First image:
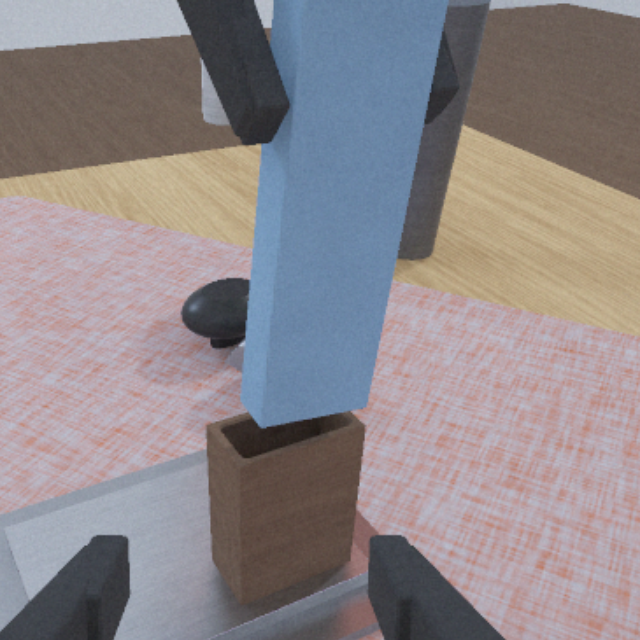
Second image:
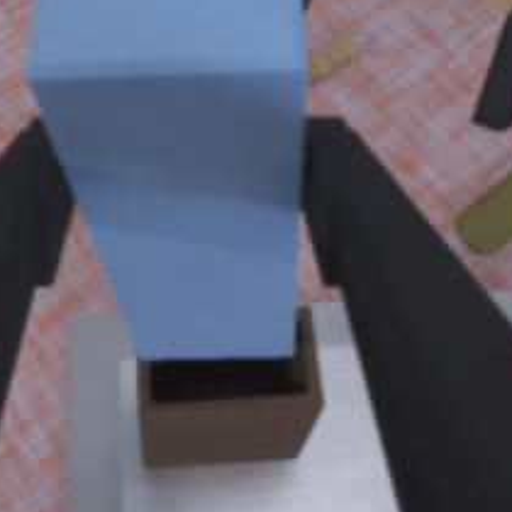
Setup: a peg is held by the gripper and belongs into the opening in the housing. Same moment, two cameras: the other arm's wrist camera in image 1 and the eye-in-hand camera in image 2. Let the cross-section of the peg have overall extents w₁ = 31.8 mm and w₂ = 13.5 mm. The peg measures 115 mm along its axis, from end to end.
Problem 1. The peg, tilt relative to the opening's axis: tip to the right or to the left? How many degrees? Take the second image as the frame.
4.9 deg right
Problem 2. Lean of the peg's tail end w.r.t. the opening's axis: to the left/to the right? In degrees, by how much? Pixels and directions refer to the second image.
4.9 deg left
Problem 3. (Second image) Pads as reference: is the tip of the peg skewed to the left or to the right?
right
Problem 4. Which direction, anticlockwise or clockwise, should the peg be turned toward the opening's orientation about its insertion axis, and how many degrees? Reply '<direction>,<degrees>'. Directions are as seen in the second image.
anticlockwise,3.7
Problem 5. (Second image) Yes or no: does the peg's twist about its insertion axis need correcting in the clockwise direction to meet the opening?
No
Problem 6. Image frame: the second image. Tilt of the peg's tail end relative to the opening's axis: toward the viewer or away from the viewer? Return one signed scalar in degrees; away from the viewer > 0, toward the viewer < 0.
-1.2
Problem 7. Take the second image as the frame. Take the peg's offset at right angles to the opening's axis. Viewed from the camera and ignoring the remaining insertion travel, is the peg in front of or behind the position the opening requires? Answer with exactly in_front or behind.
behind
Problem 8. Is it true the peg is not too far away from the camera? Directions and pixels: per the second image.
No
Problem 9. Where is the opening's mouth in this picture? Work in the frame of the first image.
(285, 424)
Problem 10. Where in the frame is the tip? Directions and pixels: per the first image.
(303, 406)
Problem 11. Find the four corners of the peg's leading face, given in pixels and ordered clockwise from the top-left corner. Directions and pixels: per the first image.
(243, 404), (341, 386), (362, 409), (261, 428)
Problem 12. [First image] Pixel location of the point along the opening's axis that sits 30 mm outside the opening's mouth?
(289, 330)
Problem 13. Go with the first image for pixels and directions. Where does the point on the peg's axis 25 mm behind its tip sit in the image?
(315, 323)
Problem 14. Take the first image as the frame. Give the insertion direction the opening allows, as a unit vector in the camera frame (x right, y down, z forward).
[0.00, 0.80, 0.60]
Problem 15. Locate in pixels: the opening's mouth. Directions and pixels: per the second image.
(227, 359)
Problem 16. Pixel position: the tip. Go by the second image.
(215, 326)
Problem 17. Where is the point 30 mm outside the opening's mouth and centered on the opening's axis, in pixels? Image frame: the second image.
(235, 314)
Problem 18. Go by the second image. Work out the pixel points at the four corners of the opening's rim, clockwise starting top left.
(147, 327), (300, 318), (310, 392), (150, 402)
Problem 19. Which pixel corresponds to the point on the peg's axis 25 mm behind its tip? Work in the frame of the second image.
(209, 285)
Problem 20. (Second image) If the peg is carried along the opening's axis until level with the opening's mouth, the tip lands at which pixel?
(214, 337)
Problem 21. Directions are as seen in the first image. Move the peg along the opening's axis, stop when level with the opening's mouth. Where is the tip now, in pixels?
(302, 431)
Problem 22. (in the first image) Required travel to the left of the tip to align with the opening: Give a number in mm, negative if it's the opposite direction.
4.5
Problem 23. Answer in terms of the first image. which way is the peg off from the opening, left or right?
right
